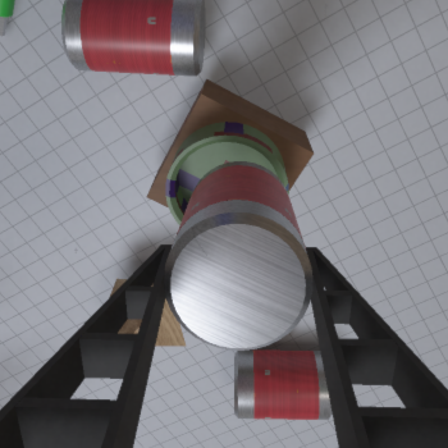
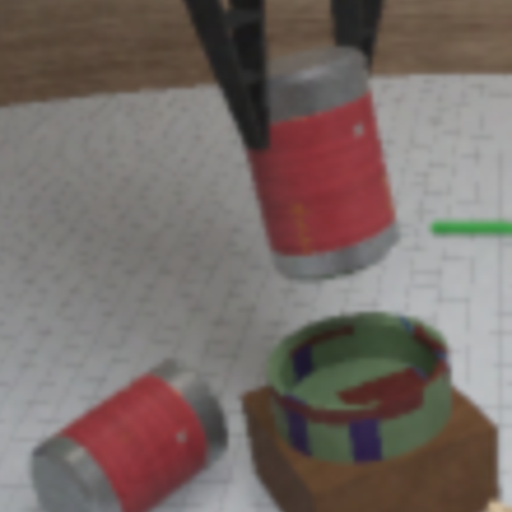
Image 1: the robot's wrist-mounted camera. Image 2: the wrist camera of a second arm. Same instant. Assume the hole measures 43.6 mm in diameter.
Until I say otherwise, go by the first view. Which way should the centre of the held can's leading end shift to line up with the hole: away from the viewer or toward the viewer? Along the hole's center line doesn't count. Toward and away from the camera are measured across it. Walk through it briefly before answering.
The first view: leading end at (240, 208), hole at (227, 193)
The second view: leading end at (338, 257), hole at (357, 357)
Let g be the gap along the axis, d the offset away from the first view's camera, and s the offset to the right in the first view
s ≈ 5.2 mm
In the first view it looks 4.8 mm out along the axis: 0.46 g + 0.89 d - 0.03 s = 4.8
In the second view it looks 27.3 mm out along the axis: 0.86 g - 0.34 d + 0.38 s = 27.3
Solving: g = 26.3 mm, d = -8.0 mm
Answer: Away

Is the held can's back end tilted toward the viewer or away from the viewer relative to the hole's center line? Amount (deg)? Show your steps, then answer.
If it were straight, the held can would be seen about 29° from end-on
It's seen about 19° from end-on
Its back end leans 29 - 19 = 10° toward the viewer, so its leading end points away from the viewer
Answer: Toward, 10 deg

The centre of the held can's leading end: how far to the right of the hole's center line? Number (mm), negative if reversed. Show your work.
Leading end at (240, 208), hole at (227, 193)
Gap along the axis ≈ 26.3 mm
Pushed straight in, it lands at (240, 176)
Its miss has a component of 12.8 px to the right
Scale that way ≈ 2.46 px/mm
Offset = 12.8 / 2.46 = 5.2 mm
Answer: +5.2

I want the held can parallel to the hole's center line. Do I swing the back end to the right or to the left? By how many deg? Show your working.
Leading end at (240, 208)
50 mm back along its center line: (238, 279)
If it were straight, that would be at (239, 310)
The difference has a component of 2.7 px to the left
At about 4.18 px/mm, that's 2.7 / 4.18 = 0.6 mm
Its back end leans asin(0.6 / 50) = 1° that way, so its leading end points to the right
Answer: Right, 1 deg
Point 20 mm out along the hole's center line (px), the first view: (225, 218)
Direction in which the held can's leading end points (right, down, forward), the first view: [0.03, -0.18, 0.98]
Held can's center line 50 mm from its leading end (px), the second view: (298, 77)
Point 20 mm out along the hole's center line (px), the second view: (351, 292)
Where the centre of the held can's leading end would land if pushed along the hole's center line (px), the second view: (347, 341)
